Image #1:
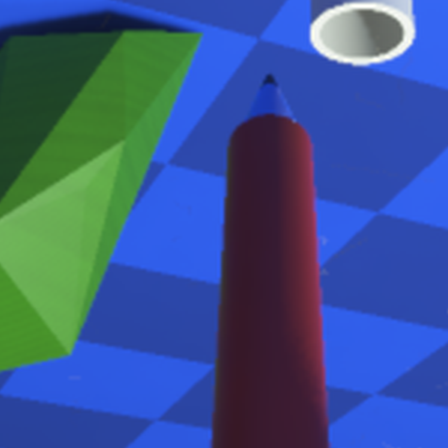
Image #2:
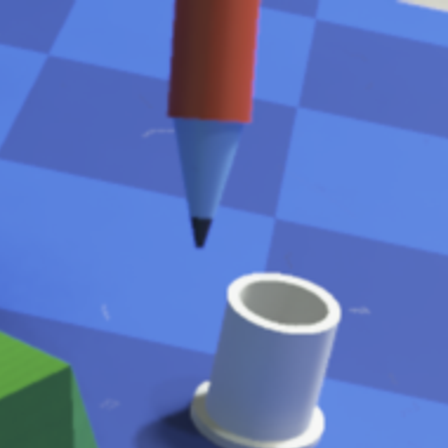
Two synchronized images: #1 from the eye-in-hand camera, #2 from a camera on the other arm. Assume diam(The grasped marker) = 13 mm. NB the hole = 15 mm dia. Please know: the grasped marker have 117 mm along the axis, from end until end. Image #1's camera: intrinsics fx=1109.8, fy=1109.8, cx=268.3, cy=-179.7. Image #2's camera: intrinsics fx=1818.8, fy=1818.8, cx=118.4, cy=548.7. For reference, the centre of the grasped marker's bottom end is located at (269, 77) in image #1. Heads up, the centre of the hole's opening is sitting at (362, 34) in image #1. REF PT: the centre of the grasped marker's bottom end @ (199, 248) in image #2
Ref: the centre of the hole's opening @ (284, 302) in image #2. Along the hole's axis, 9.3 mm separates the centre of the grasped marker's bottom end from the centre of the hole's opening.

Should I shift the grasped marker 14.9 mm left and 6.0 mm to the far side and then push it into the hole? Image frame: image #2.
No. That move goes the wrong way. Swing the grasped marker's rear end 8 deg right and 22 deg to the near side, pivoting on its leading end. Shift the grasped marker 14.9 mm right and 6.0 mm to the far side. Then slide it straight in.
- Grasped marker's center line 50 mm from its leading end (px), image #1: (270, 298)
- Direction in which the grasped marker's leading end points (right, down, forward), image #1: [0.00, -0.35, 0.94]
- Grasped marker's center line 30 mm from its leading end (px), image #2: (213, 49)
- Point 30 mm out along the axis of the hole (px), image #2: (324, 131)
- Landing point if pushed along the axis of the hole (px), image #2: (188, 300)
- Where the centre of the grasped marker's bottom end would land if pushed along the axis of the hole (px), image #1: (270, 31)
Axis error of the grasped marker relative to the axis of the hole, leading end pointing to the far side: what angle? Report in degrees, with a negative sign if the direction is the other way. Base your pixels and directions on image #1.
+23
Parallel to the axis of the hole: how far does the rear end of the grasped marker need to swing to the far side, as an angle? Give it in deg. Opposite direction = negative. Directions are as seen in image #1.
+23
